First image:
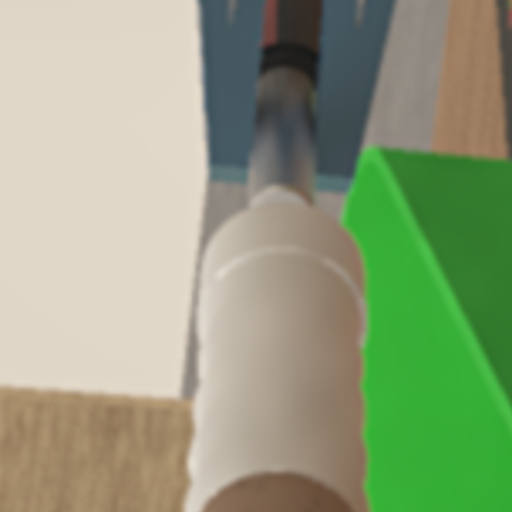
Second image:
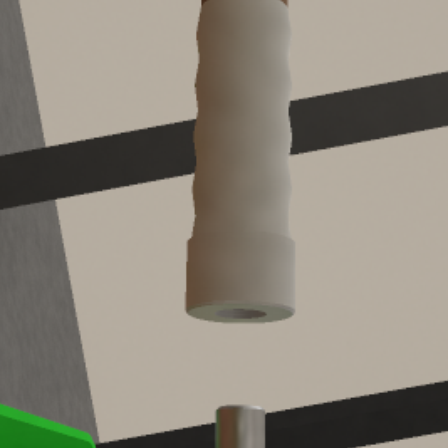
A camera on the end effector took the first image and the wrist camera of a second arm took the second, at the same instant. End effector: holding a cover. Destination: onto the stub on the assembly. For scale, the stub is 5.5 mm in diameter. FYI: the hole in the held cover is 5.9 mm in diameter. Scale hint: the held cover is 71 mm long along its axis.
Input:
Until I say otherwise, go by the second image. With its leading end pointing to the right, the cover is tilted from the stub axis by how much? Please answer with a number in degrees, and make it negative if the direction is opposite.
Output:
0
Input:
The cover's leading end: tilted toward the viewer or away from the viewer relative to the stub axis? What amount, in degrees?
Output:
0 degrees
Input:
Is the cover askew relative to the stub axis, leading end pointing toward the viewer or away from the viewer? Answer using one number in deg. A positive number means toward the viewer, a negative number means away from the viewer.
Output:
0
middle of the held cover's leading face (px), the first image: (283, 274)
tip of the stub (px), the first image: (282, 217)
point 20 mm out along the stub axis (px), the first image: (280, 334)
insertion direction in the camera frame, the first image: [0.00, -0.33, 0.94]
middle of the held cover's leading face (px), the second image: (240, 313)
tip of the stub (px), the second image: (240, 407)
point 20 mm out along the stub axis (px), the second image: (242, 232)
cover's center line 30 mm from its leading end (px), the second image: (243, 68)
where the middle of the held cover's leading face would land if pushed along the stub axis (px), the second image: (239, 407)
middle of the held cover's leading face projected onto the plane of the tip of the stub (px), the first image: (284, 216)
